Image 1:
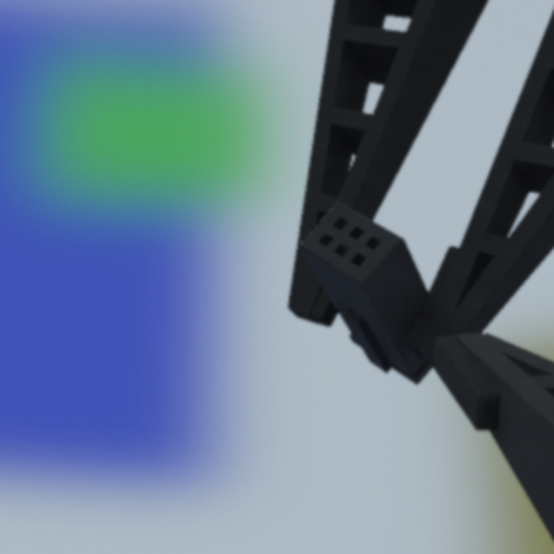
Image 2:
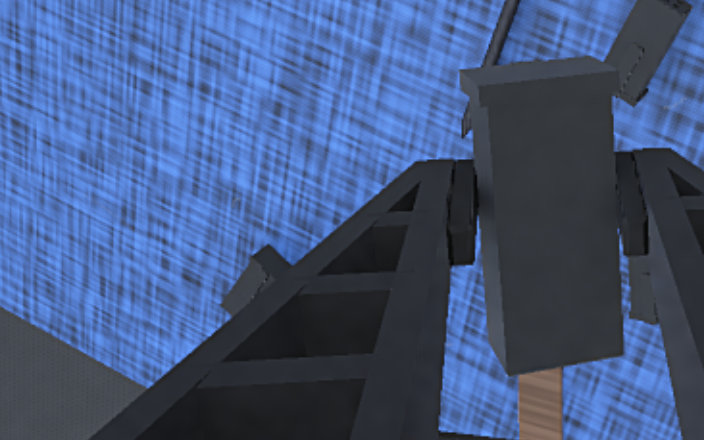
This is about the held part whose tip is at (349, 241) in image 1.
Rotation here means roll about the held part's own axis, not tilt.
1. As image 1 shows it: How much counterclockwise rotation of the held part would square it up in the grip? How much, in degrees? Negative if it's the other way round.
14
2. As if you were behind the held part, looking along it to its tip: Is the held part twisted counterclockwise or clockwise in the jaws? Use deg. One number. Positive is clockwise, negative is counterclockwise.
-14
